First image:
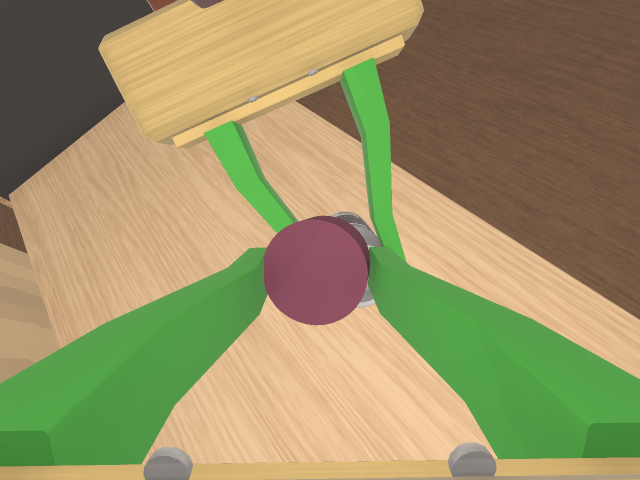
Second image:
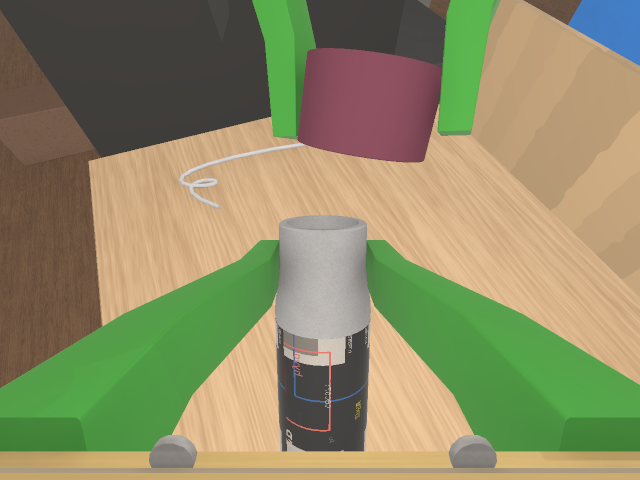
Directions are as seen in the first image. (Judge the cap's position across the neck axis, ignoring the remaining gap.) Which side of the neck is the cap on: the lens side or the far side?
the lens side
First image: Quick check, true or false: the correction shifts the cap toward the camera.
False
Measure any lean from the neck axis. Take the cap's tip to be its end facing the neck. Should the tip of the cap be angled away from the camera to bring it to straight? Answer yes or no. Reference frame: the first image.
no
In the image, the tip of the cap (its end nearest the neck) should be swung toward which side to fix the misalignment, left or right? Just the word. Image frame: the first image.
left
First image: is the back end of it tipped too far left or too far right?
left
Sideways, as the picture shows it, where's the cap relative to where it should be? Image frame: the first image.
Too far left
